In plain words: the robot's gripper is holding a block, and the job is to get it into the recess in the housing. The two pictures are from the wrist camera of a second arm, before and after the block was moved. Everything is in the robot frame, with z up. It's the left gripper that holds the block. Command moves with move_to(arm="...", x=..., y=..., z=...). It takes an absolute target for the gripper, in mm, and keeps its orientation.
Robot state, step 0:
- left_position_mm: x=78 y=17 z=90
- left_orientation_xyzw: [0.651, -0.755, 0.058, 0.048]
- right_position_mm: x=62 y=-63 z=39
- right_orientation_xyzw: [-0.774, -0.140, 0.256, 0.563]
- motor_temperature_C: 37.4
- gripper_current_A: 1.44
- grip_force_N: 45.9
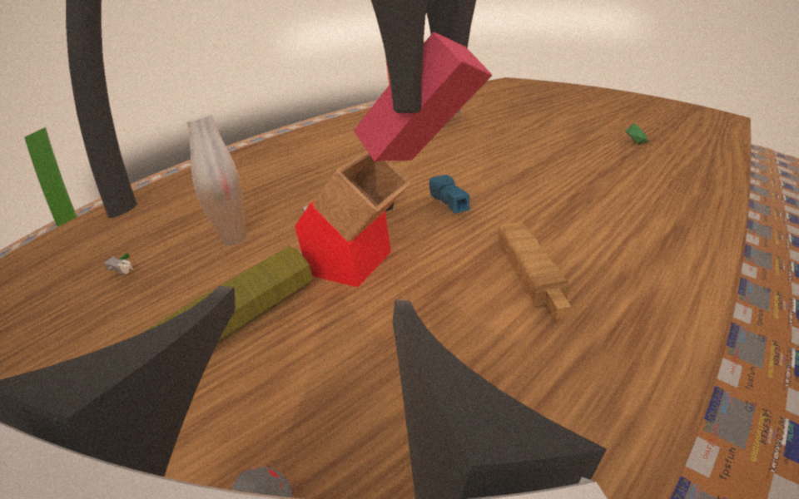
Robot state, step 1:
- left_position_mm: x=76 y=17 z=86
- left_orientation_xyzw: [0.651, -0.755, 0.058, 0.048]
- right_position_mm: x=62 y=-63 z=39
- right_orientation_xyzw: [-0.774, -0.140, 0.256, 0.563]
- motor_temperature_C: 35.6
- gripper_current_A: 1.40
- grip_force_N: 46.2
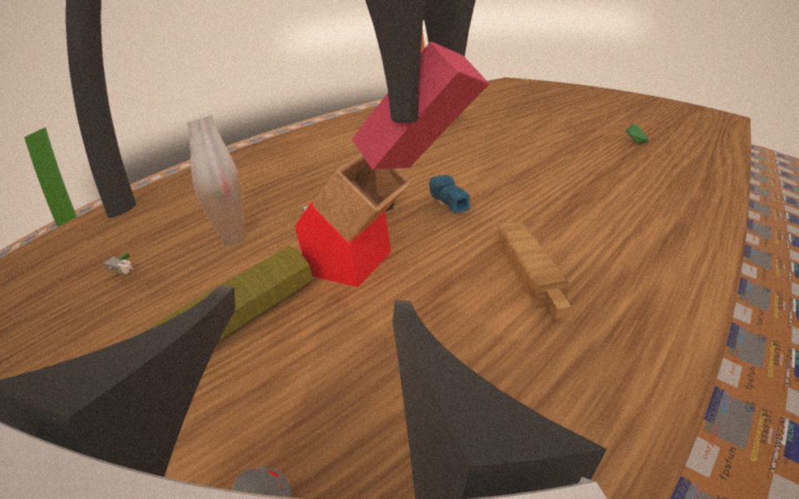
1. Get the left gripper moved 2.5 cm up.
move_to(arm="left", x=76, y=17, z=111)
